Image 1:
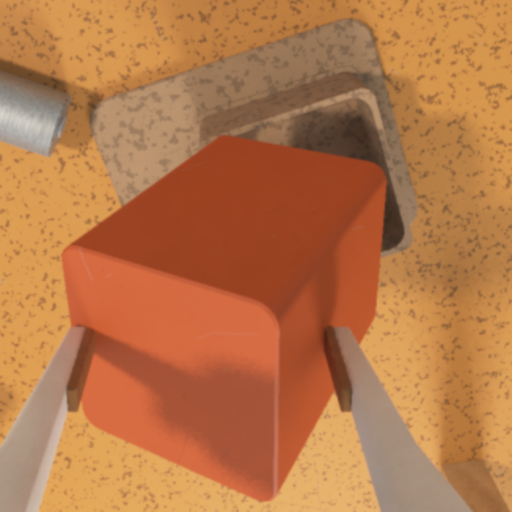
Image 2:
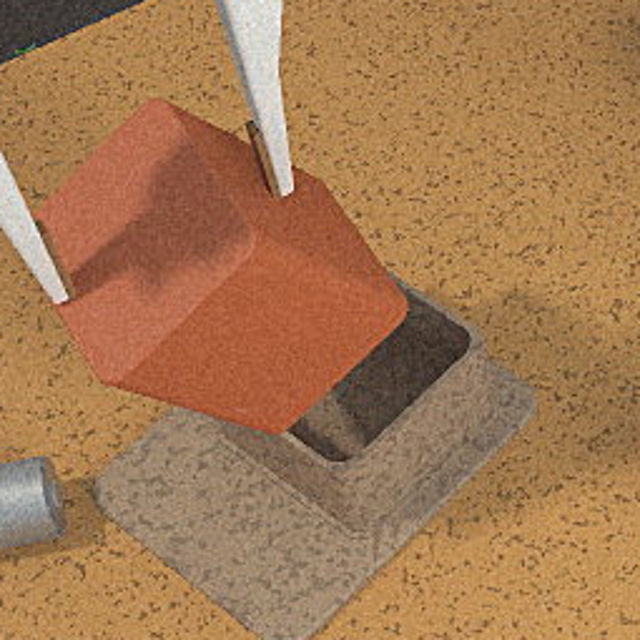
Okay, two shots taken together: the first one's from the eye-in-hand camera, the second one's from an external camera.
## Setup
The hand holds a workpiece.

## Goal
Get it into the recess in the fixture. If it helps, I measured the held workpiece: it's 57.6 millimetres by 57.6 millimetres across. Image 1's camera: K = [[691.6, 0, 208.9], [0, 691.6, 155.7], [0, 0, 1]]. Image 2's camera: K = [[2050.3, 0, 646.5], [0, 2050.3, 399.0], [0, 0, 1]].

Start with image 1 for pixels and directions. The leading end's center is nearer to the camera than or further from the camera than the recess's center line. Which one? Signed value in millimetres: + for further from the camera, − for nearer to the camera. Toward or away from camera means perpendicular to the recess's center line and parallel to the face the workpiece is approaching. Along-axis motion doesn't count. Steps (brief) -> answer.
Image 1: leading end at (293, 228), recess at (308, 196)
Image 2: leading end at (295, 306), recess at (340, 353)
Let g be the gap along the axis, d the offset away from image 1's camera, and s the offset to the right in image 1
s ≈ -8.2 mm
In image 1 it looks 8.2 mm out along the axis: 0.38 g + 0.93 d + 0.04 s = 8.2
In image 2 it looks 17.0 mm out along the axis: 0.62 g - 0.66 d + 0.43 s = 17.0
Solving: g = 29.9 mm, d = -3.0 mm
Answer: -3.0
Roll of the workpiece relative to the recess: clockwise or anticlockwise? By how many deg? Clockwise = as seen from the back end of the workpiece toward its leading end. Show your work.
Across its leading end, its midline runs from (217, 210) to (379, 249)
Matched to the recess, that would run from (221, 233) to (376, 222)
So it's rolled about 19° clockwise
Answer: 19° clockwise
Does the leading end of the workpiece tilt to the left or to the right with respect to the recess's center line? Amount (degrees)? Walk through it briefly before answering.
Leading end at (293, 228)
50 mm back along its center line: (218, 314)
If it were straight, that would be at (316, 307)
The difference has a component of 97.0 px to the left
At about 3.84 px/mm, that's 97.0 / 3.84 = 25.3 mm
Its back end leans asin(25.3 / 50) = 30° that way, so its leading end points to the right
Answer: 30° right
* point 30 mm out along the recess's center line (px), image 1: (320, 228)
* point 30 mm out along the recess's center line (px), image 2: (322, 293)
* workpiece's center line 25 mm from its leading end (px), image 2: (246, 285)
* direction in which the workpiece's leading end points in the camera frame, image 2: [0.41, 0.19, 0.90]
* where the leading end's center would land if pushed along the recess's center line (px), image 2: (315, 366)
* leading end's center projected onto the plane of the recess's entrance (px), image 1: (284, 195)
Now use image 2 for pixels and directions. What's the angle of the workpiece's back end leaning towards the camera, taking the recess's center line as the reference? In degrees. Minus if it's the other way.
15
